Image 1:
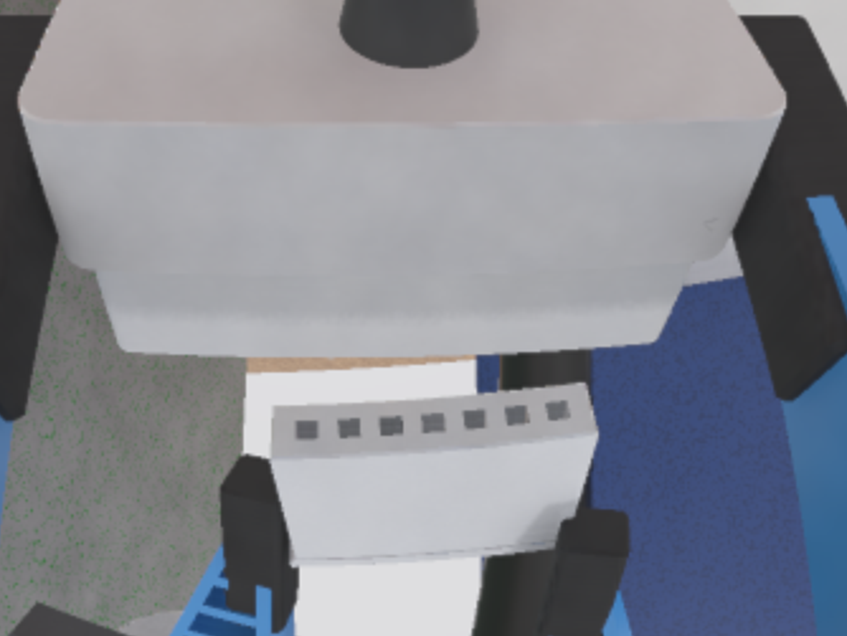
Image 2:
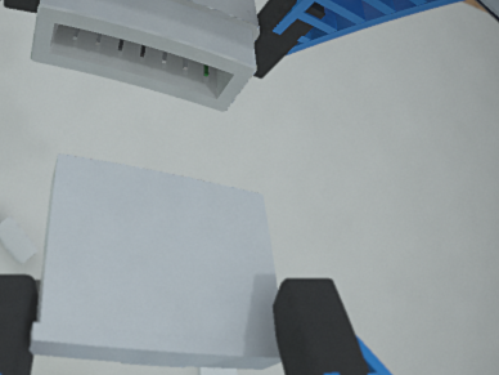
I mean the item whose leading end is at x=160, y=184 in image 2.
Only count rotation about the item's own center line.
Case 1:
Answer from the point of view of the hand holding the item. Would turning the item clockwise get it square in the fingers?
No

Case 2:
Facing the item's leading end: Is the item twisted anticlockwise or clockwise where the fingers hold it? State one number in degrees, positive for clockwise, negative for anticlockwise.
-16
